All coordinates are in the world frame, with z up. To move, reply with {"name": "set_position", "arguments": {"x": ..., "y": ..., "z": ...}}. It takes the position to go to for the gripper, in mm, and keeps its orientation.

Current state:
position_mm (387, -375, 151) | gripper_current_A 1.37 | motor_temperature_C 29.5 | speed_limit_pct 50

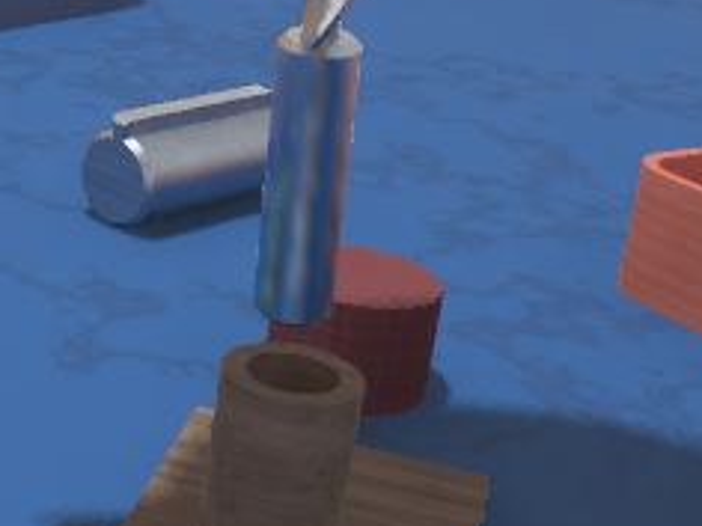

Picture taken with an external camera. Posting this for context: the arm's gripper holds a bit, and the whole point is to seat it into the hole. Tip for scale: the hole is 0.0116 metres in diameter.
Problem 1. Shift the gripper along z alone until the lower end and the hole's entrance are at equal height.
{"name": "set_position", "arguments": {"x": 387, "y": -375, "z": 145}}
